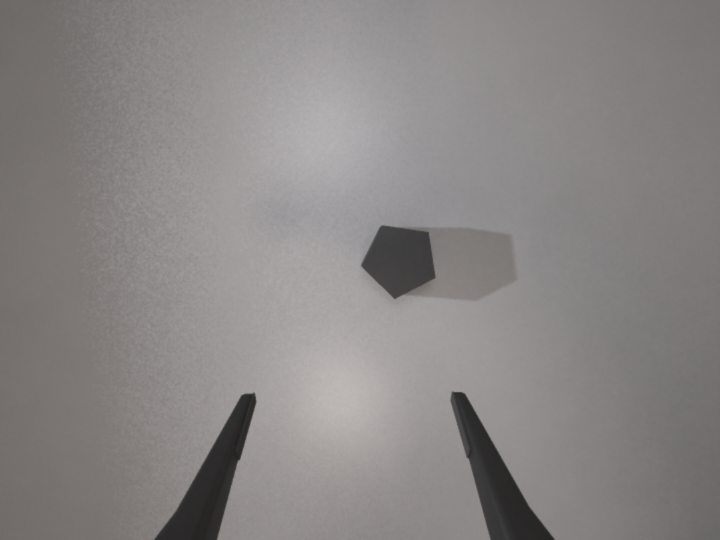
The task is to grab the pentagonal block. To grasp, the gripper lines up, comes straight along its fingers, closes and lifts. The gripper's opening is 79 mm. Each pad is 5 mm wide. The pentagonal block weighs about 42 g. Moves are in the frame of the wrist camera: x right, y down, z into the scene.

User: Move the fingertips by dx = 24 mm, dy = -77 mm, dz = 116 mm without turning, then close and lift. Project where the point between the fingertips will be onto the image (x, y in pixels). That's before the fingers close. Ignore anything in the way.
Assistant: (390, 234)

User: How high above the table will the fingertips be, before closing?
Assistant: 12 mm

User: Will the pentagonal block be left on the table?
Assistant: No
